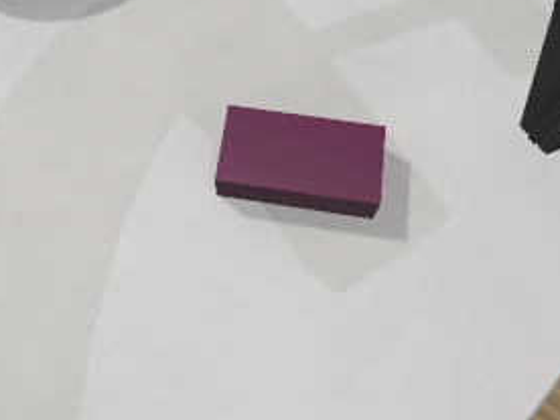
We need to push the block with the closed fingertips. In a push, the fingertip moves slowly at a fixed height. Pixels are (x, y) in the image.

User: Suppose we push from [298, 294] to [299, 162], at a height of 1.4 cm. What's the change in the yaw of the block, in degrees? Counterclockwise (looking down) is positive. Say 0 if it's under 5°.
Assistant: 0
